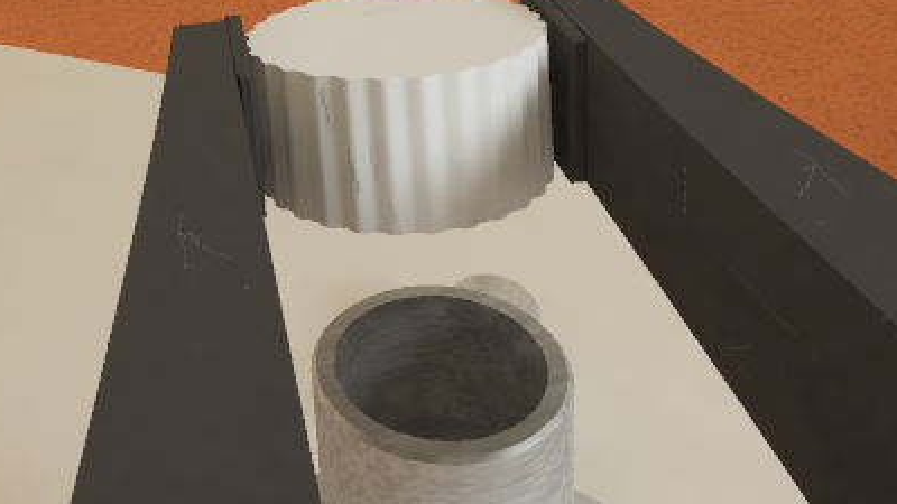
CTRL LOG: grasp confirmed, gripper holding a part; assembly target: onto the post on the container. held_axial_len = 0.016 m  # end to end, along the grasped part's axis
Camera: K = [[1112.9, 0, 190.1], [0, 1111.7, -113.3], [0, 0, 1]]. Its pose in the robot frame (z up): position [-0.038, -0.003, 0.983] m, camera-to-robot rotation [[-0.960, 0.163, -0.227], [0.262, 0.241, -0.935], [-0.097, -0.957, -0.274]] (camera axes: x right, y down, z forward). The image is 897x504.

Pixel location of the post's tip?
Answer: [438, 361]
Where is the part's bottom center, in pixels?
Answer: [402, 166]
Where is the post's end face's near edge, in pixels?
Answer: [444, 456]
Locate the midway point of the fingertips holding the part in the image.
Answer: [383, 64]
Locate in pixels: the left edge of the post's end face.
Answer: [316, 357]
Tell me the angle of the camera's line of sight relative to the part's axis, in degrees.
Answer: 66°
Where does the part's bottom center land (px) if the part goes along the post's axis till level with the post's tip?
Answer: [408, 276]
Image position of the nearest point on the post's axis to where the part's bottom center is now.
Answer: [433, 240]
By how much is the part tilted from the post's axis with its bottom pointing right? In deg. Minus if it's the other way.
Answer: 1
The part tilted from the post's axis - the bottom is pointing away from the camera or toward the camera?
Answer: Toward
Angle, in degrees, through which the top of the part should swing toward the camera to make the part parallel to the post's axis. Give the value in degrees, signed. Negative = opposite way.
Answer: 7
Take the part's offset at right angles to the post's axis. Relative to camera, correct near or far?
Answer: Near
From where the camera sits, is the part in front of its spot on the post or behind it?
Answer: behind
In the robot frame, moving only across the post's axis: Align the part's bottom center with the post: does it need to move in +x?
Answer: Yes
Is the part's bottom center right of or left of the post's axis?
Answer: Left
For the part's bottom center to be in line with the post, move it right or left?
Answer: Right
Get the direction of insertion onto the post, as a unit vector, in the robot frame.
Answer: [0.00, 0.00, -1.00]
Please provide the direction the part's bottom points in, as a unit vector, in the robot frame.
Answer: [0.03, 0.12, -0.99]
